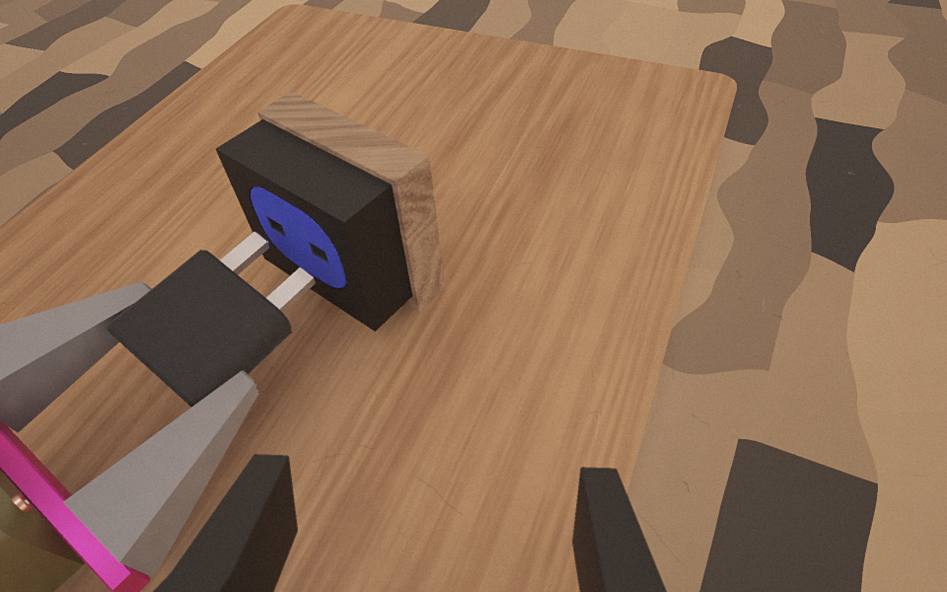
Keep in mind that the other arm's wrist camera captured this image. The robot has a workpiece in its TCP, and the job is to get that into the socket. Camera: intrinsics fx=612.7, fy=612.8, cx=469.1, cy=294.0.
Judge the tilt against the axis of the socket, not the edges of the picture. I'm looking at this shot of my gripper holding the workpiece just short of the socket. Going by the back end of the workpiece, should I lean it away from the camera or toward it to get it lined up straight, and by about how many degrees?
Toward the camera, 4°
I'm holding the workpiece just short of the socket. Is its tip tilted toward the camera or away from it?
Toward the camera.
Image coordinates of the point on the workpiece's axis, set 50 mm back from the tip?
(167, 360)
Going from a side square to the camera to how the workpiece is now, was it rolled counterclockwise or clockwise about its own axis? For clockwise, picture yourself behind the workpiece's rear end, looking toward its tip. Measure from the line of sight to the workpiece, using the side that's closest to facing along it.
Counterclockwise
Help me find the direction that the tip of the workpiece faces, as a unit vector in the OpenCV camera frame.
[0.61, -0.67, 0.41]
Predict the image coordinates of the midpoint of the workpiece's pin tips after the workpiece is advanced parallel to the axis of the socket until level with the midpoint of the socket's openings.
(299, 245)
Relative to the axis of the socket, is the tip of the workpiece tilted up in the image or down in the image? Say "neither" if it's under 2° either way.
Up
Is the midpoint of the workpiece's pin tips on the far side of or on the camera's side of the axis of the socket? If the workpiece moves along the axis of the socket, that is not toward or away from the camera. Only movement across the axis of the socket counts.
Far side
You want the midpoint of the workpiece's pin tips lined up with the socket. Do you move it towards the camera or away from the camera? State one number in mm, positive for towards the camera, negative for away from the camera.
2
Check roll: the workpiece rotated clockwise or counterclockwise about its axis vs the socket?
Clockwise
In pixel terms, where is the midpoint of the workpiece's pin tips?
(285, 256)
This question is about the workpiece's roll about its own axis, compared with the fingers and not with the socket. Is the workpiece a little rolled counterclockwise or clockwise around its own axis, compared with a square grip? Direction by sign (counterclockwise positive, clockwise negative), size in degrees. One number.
0
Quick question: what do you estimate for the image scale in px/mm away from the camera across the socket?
1.0
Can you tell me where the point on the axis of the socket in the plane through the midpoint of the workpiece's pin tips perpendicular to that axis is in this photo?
(283, 250)
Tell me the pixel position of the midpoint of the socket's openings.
(297, 239)
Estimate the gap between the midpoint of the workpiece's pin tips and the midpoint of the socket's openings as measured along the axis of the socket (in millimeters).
6 mm
